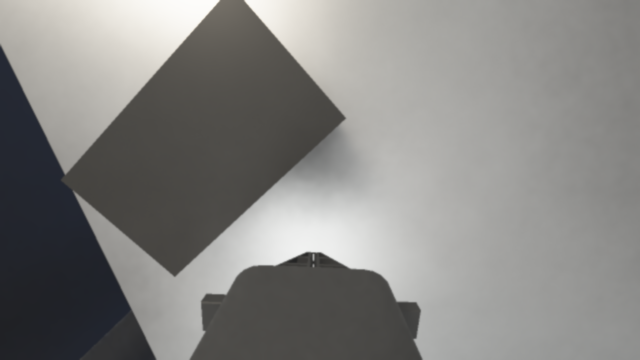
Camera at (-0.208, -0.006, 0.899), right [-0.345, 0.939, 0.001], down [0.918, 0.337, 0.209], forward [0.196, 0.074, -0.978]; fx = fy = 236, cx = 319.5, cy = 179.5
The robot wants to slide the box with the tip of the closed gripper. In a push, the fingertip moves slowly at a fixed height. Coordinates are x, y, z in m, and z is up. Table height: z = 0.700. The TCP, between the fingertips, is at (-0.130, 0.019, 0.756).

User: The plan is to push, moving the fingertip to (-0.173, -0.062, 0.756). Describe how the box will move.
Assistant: It slides along with almost no turn.

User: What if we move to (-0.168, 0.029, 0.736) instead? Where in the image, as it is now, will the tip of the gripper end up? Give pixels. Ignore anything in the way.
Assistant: (345, 199)

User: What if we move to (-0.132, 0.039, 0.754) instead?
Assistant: (343, 259)

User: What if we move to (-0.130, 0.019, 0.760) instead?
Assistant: (313, 258)

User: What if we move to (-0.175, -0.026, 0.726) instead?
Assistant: (279, 161)
